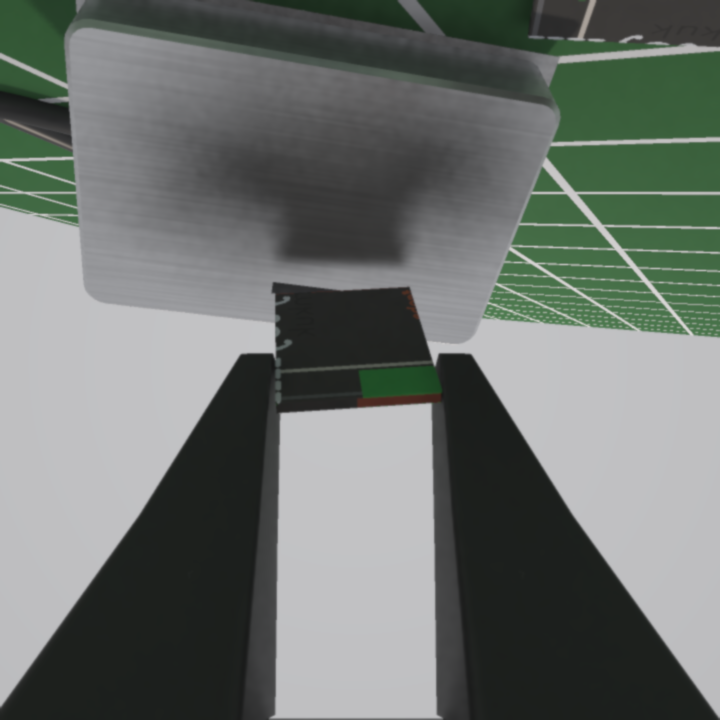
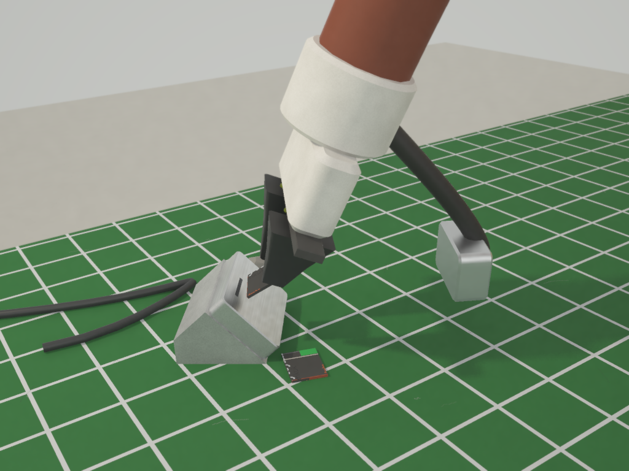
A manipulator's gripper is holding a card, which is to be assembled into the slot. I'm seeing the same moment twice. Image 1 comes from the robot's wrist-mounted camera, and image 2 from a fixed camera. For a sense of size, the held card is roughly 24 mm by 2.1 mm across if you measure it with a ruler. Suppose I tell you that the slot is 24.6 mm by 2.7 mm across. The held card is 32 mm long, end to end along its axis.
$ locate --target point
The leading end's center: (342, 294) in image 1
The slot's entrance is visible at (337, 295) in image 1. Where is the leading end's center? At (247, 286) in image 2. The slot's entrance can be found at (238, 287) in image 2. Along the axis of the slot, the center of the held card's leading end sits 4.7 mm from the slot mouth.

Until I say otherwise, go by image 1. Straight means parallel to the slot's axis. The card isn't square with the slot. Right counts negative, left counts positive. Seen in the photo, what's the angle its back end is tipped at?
-3°
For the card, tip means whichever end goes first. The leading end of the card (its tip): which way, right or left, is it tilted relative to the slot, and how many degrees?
Left, 3°
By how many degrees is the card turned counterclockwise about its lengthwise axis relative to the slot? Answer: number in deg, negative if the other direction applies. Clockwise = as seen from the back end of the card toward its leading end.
11
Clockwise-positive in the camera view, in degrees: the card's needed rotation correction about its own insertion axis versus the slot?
11°
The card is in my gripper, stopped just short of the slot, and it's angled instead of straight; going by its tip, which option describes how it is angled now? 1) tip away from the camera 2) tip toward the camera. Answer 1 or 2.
1
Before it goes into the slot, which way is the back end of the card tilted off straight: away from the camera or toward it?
The back end is tilted 10° toward the camera.
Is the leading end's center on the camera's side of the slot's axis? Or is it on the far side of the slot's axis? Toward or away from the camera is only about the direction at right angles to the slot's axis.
Camera's side
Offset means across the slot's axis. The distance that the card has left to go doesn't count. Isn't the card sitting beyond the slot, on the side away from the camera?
No
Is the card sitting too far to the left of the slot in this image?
No
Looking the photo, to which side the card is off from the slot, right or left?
Right
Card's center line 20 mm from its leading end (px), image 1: (352, 356)
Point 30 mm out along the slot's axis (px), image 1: (340, 416)
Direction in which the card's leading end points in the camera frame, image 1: [-0.09, -0.56, 0.82]
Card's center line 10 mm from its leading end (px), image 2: (259, 280)
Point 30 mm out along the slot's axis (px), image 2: (268, 260)
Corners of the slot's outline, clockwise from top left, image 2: (239, 277), (242, 279), (237, 297), (234, 294)
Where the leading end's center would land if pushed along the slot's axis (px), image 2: (243, 290)
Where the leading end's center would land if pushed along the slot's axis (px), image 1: (342, 278)
